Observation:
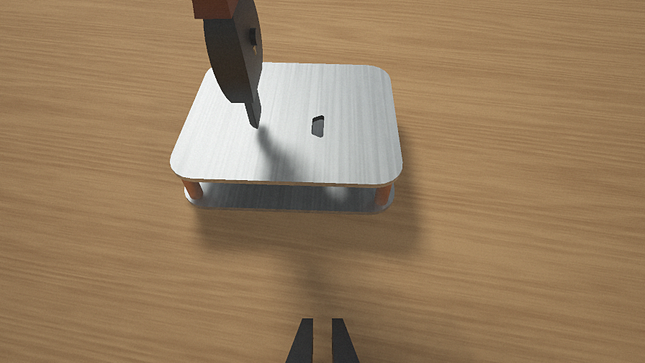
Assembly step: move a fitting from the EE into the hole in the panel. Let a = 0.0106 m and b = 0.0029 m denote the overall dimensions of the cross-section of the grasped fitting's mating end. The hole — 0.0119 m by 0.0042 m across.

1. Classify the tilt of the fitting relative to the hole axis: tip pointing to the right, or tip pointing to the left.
right
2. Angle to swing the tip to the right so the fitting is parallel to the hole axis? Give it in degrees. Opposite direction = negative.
-3
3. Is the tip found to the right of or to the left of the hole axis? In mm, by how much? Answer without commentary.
22.3 mm left
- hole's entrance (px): (317, 126)
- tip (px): (256, 121)
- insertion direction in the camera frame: [-0.01, 0.63, 0.78]
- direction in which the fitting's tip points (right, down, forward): [0.03, 0.60, 0.80]
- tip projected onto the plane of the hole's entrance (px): (257, 126)
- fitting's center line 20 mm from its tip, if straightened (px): (247, 74)
